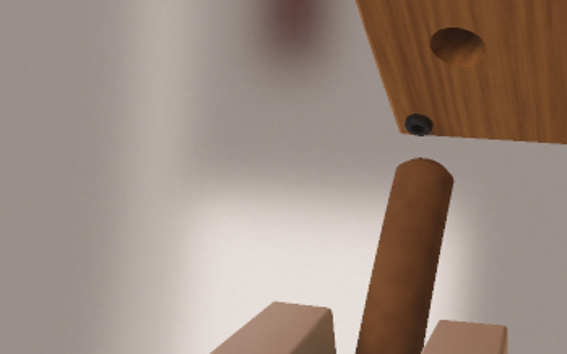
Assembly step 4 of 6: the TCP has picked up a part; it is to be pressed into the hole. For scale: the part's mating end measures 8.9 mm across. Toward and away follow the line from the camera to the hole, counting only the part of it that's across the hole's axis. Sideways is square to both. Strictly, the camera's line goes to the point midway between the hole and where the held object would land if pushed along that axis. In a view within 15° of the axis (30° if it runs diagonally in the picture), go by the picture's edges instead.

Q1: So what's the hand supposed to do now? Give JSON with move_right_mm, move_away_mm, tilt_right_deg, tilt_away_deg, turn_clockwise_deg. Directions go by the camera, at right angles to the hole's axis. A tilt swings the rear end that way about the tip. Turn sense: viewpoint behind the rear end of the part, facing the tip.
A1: {"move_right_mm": 0.2, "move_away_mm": 0.3, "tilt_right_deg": -1, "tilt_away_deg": 0, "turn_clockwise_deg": 0}
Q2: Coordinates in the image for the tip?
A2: (426, 169)
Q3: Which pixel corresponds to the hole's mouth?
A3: (458, 47)
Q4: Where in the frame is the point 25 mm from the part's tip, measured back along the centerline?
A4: (393, 326)
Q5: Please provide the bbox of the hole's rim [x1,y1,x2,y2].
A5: [429, 27, 486, 66]
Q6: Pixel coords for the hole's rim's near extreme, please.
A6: (463, 28)
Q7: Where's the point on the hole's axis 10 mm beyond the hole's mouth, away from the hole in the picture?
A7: (445, 94)
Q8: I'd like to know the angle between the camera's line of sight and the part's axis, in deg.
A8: 59.1°
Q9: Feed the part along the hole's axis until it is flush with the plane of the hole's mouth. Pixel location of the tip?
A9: (457, 46)
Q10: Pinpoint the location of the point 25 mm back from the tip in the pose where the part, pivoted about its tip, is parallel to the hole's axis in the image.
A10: (392, 326)
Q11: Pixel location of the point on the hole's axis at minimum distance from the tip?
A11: (427, 170)
